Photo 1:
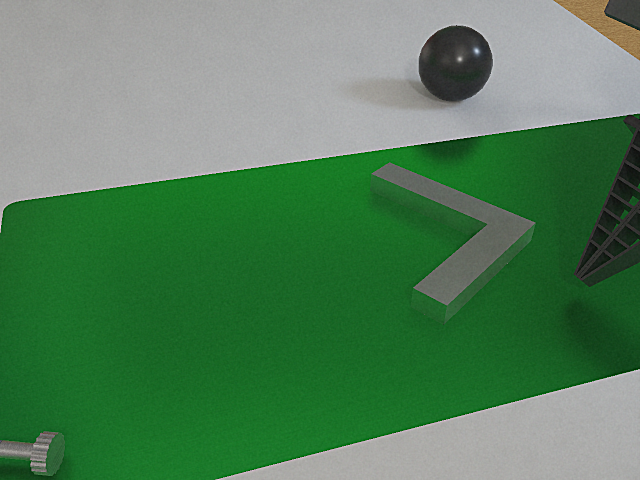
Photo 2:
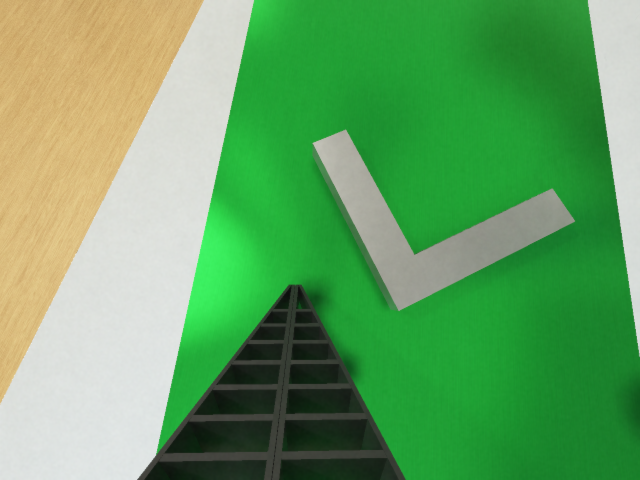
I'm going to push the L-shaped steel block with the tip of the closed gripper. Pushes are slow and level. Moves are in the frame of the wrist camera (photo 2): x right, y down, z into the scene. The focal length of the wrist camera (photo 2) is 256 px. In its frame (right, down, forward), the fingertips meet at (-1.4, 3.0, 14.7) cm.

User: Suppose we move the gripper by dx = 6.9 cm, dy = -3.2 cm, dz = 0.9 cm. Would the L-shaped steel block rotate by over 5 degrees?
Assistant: No
